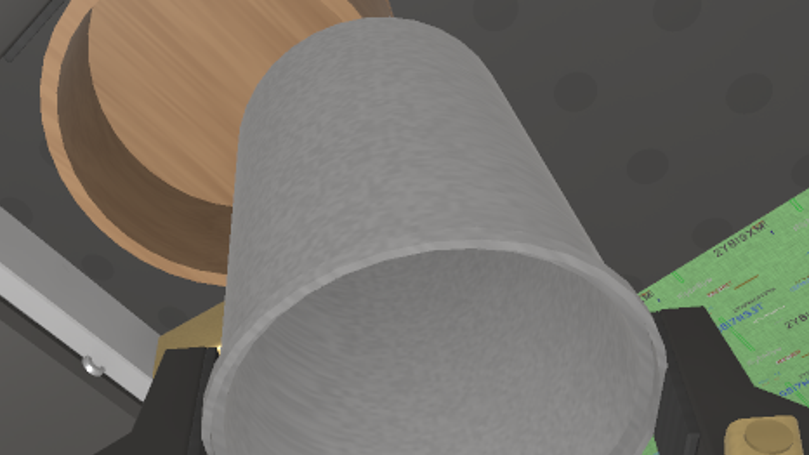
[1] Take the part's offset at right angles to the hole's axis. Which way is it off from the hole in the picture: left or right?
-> Right
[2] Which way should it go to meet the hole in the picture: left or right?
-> Left
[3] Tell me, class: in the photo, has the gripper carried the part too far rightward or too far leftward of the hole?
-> It has carried it too far rightward.
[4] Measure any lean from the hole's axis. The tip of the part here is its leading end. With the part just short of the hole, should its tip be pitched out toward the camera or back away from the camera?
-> Back away from the camera
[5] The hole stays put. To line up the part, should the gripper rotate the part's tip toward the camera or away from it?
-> Rotate the tip 3° away from the camera.
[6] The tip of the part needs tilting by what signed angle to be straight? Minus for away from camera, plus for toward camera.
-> -3°
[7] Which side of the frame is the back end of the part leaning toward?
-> Right
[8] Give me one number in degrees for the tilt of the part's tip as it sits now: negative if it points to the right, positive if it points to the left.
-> +7°
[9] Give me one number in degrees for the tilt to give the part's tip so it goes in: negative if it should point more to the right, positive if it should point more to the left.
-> -7°
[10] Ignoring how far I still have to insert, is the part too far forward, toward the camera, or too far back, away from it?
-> It's too far forward.
